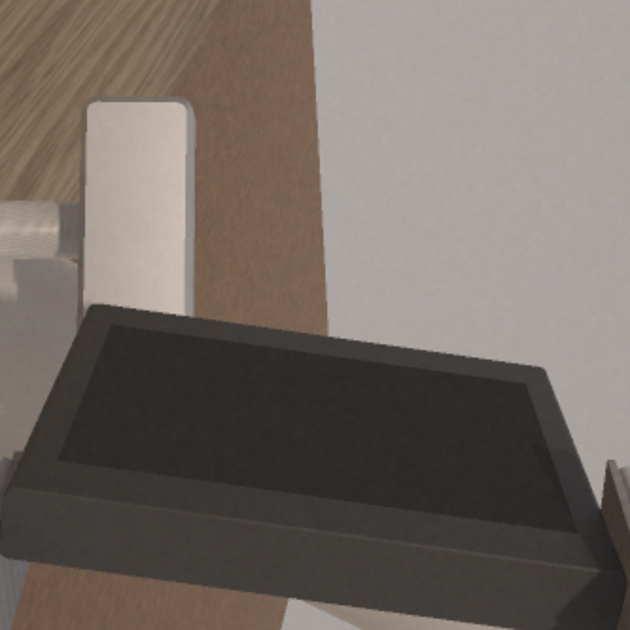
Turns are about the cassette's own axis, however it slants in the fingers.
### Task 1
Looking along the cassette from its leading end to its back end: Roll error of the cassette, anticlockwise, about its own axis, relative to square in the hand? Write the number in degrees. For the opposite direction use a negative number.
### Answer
+8.0
